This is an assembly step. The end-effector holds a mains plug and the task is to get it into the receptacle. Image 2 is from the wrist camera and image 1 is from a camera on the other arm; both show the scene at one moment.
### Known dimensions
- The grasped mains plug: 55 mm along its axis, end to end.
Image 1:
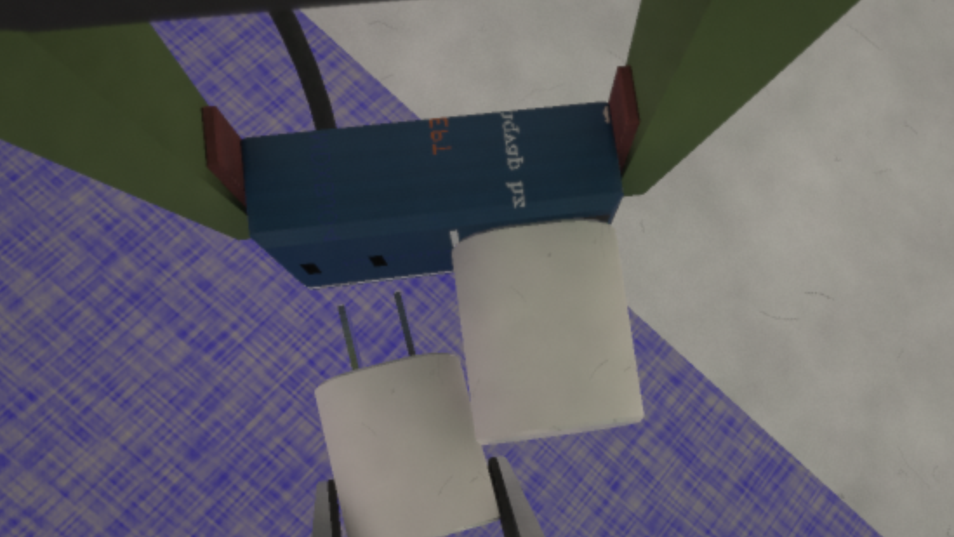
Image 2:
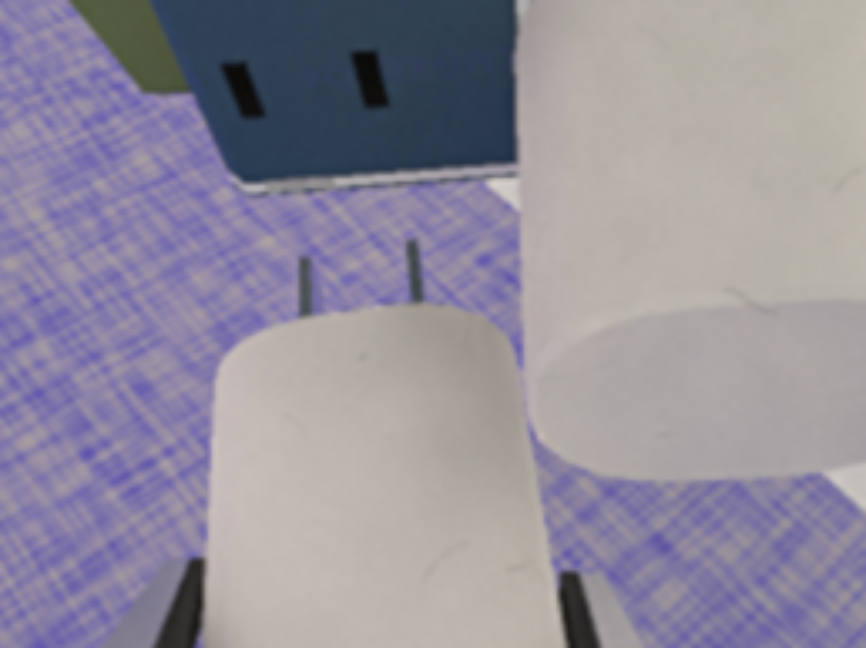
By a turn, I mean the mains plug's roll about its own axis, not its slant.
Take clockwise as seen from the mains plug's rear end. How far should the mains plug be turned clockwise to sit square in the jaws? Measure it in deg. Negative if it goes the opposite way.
11
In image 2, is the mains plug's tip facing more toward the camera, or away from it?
Away
